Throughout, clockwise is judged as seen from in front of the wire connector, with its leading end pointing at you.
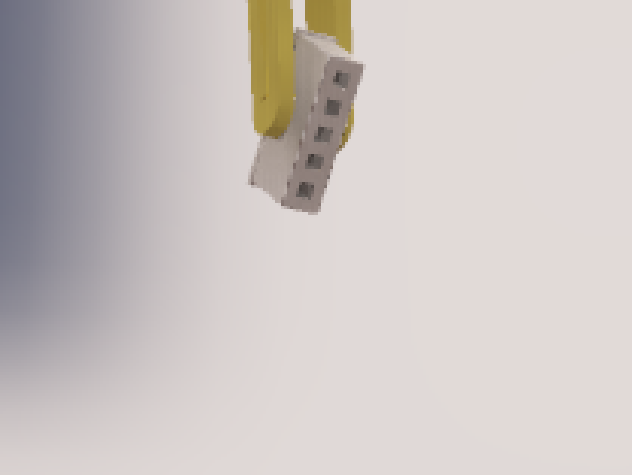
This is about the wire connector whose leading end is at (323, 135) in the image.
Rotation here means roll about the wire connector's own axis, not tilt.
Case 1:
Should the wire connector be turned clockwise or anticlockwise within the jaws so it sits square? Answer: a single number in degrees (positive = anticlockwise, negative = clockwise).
-1
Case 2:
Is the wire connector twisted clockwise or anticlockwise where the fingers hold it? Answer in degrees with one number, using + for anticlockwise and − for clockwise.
1
